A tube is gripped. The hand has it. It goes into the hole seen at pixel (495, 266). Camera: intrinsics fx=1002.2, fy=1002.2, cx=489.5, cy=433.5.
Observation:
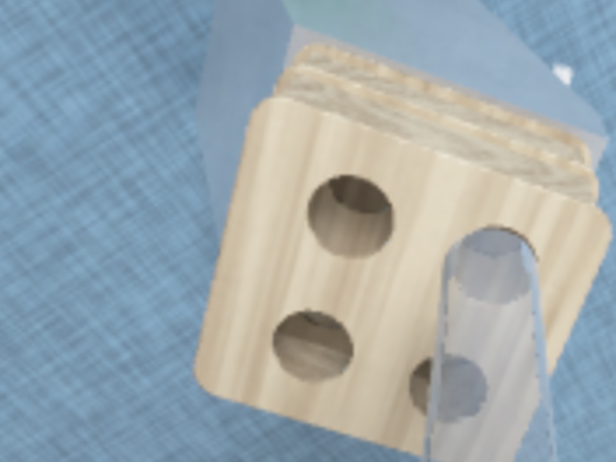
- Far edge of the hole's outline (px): (495, 305)
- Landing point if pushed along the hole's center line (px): (489, 189)
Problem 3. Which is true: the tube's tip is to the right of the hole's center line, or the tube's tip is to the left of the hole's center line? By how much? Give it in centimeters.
0.09 cm left
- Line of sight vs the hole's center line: 22.6°
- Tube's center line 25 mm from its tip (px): (489, 348)
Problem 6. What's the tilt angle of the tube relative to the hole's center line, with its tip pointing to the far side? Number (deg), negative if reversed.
0.0
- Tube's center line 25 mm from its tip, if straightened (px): (489, 348)
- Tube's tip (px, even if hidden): (489, 271)
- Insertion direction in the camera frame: [0.00, -0.53, 0.85]
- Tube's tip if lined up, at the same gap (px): (496, 360)
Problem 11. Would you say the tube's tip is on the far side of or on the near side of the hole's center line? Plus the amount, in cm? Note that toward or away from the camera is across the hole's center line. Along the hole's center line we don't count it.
1.50 cm to the near side
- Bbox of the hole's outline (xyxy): [452, 226, 537, 305]
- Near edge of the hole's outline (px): (495, 225)
